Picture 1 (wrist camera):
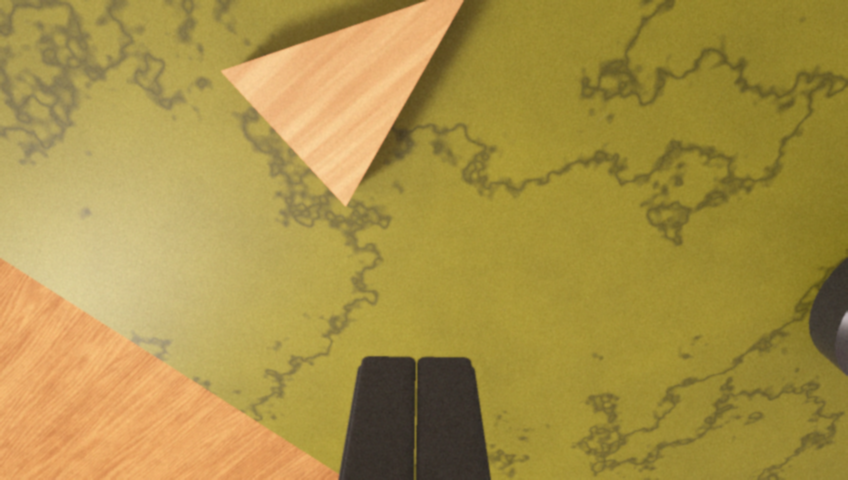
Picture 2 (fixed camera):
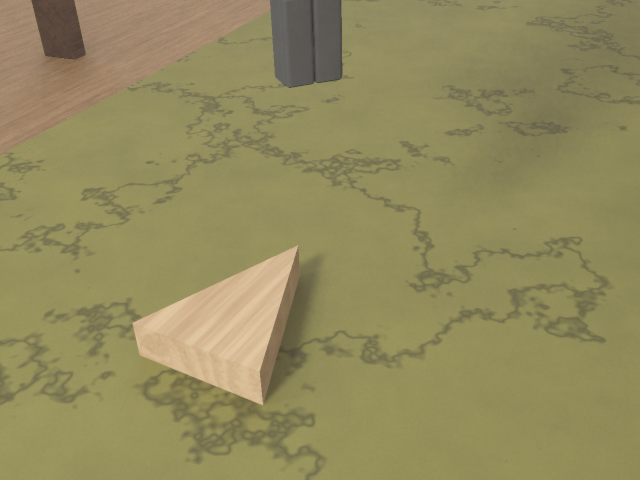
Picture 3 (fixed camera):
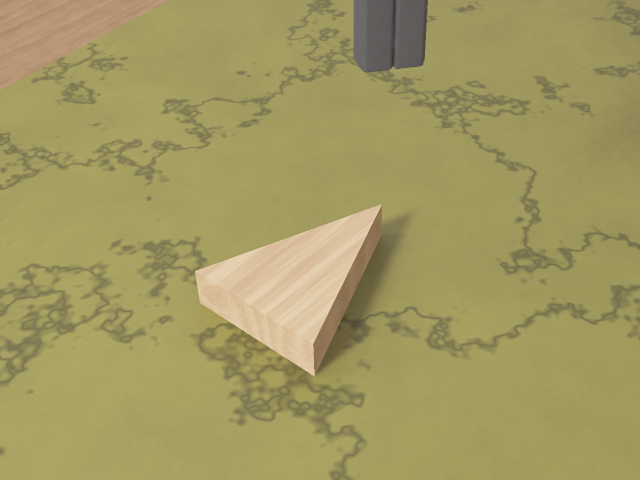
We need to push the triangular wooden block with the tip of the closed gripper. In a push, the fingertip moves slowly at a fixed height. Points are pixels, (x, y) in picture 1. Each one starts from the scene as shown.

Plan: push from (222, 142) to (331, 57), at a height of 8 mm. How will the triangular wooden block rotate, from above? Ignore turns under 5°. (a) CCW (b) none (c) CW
c

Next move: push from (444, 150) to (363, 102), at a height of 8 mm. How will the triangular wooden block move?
It slides along with almost no turn.

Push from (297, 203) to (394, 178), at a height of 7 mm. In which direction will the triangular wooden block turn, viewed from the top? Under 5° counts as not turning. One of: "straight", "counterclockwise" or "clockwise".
counterclockwise
